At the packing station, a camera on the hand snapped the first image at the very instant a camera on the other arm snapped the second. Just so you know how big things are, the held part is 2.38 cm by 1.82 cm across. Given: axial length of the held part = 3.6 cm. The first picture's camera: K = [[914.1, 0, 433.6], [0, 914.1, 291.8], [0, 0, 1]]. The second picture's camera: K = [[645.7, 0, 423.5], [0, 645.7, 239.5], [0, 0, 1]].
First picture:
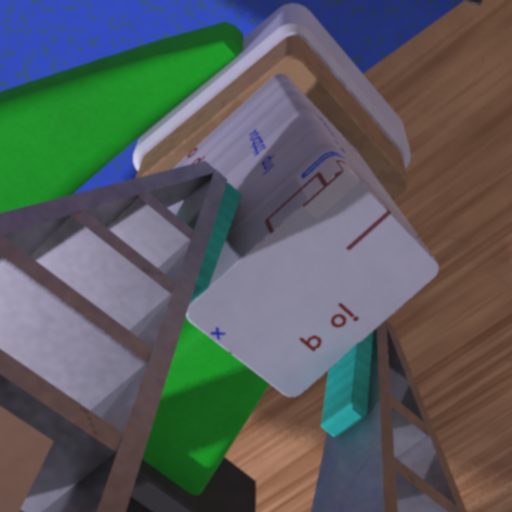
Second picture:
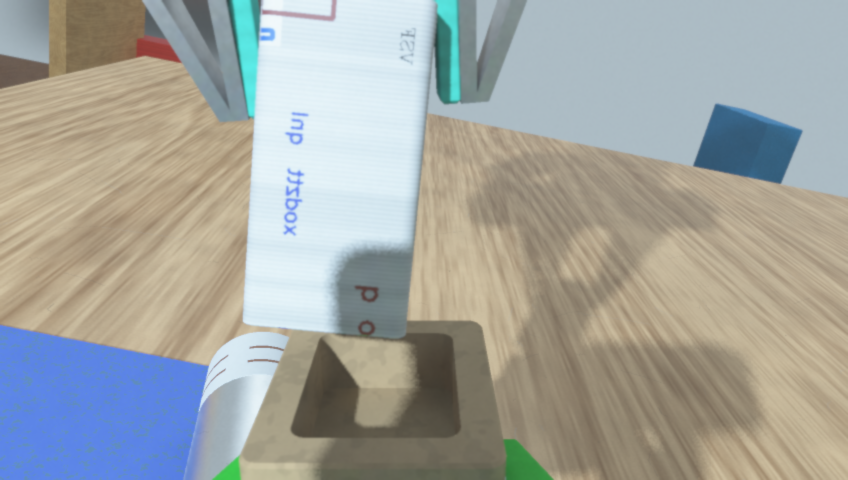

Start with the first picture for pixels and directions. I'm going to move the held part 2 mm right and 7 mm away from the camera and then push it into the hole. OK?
No. Tilt the held part's tail end 11° left and 3° away from the camera, pivoting on its tip. Then make that move, and guide it straight in.

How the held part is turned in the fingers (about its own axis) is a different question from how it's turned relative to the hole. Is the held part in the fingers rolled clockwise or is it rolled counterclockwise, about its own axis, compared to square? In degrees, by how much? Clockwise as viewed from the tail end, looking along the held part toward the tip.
Clockwise, 3°
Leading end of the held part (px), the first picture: [262, 170]
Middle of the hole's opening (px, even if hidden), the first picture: [273, 187]
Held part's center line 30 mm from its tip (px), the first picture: [306, 266]
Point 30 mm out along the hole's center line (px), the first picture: [268, 289]
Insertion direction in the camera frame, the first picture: [-0.13, -0.53, 0.84]
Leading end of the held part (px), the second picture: [335, 305]
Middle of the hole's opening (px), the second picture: [381, 378]
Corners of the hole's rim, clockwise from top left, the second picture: [321, 333], [452, 333], [461, 438], [287, 438]
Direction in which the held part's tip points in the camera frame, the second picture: [-0.10, 0.98, 0.15]
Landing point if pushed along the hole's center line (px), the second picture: [338, 364]
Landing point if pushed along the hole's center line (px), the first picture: [263, 147]
